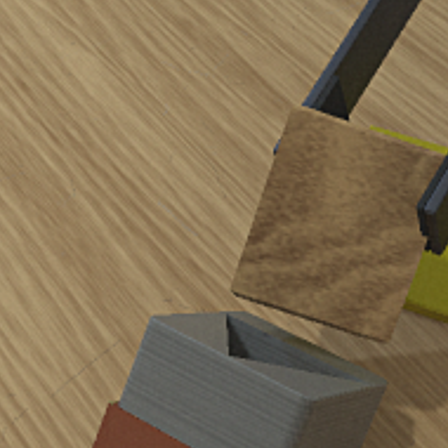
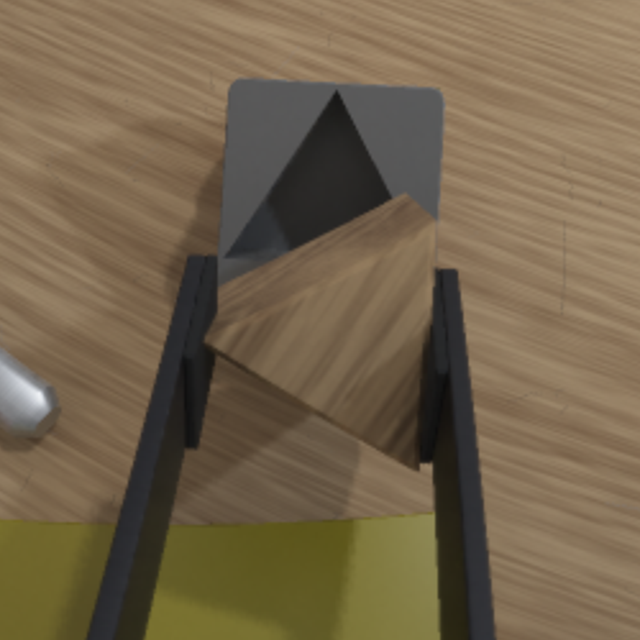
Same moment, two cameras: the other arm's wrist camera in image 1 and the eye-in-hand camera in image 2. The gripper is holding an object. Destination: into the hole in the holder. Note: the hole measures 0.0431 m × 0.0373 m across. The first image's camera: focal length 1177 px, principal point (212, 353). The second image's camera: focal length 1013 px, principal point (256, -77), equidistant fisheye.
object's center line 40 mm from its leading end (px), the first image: (356, 162)
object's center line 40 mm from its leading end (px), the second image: (349, 338)
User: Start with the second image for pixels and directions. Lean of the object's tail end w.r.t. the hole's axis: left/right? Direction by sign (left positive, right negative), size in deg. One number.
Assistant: -3
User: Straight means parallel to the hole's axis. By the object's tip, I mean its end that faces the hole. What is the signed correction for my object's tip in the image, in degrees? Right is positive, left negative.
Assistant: 3°
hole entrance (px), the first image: (274, 350)
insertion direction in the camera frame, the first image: [-0.35, 0.91, 0.24]
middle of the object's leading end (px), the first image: (303, 312)
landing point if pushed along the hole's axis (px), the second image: (339, 285)
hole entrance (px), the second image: (329, 207)
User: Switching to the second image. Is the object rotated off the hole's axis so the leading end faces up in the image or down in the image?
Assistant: up
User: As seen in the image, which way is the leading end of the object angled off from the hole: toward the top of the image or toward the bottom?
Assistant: top
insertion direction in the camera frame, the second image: [0.10, 0.20, 0.97]
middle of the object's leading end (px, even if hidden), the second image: (339, 291)
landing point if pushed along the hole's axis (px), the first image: (291, 341)
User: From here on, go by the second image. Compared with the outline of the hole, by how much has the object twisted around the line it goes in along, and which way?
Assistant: Clockwise, 29°.
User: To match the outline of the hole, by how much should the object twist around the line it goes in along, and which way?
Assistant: Anticlockwise, 29°.
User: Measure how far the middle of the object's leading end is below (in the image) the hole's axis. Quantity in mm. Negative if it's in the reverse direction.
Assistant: 16.8
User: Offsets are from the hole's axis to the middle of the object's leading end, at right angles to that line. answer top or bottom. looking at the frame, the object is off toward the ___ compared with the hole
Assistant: bottom
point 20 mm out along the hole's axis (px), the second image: (327, 214)
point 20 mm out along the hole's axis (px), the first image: (304, 274)
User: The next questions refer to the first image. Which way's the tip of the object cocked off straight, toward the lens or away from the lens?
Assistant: Toward
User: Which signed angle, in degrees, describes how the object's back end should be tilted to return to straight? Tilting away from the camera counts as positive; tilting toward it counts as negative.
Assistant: -3°
